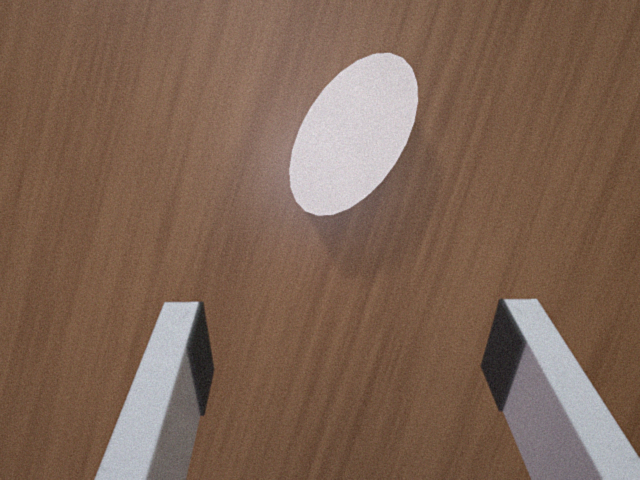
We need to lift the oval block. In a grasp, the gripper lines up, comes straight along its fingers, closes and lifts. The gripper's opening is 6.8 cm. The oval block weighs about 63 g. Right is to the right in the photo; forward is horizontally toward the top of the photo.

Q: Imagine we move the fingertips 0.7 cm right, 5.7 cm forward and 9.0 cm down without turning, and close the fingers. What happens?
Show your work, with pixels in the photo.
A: Open fingertips: (268, 130) and (430, 130)
Their height above the table: 1.9 cm
Way in: clear.
The fingers overlap it by 2.1 cm from their tips.
Width at the pads: 4.9 cm
Once gripped, the pads press on it head-on.
Weight: about 63 g
Center of mass: (349, 139)
The pads can hold that.
Answer: It's held firmly, and lifts cleanly.

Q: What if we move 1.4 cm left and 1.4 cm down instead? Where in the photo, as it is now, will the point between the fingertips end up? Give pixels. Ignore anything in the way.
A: (295, 318)

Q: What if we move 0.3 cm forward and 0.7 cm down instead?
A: (347, 313)

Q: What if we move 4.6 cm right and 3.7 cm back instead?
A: (528, 472)

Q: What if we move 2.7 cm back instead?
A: (349, 437)

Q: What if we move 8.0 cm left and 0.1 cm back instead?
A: (15, 341)

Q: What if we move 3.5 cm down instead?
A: (340, 297)

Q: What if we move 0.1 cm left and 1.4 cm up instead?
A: (352, 356)
